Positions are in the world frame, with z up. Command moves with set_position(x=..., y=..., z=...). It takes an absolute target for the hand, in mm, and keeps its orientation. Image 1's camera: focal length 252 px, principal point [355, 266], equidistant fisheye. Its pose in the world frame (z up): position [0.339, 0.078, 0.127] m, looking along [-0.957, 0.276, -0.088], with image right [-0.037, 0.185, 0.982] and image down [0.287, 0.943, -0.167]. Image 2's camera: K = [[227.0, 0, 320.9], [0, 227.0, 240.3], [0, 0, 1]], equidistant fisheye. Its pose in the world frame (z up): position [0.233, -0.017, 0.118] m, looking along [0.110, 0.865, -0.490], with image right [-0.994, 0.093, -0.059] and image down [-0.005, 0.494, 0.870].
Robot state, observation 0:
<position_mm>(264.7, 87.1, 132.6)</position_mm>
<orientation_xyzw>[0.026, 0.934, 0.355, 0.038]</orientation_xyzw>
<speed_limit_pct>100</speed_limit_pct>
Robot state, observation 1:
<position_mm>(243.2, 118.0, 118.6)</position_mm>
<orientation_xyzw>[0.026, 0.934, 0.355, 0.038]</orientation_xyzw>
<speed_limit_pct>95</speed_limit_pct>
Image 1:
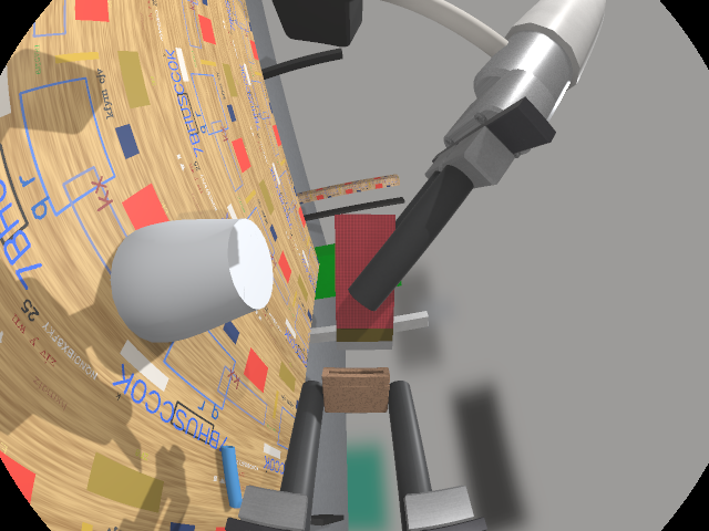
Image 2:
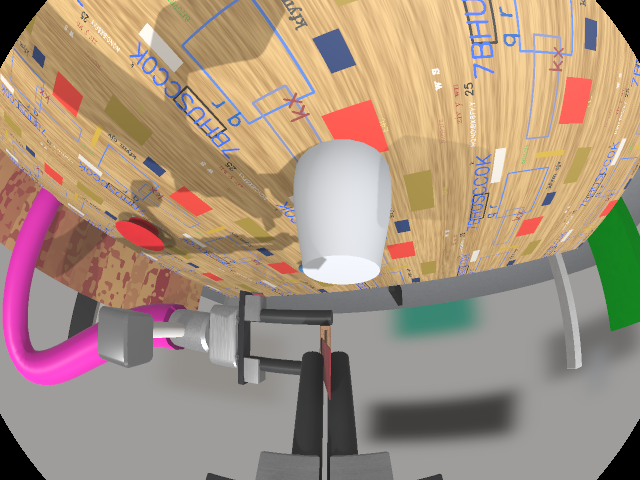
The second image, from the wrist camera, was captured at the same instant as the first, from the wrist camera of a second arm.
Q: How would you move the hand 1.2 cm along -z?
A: set_position(x=243.2, y=118.0, z=106.6)

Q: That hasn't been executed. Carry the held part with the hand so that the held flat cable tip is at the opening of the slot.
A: set_position(x=241.5, y=131.9, z=112.1)

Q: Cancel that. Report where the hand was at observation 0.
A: (264.7, 87.1, 132.6)
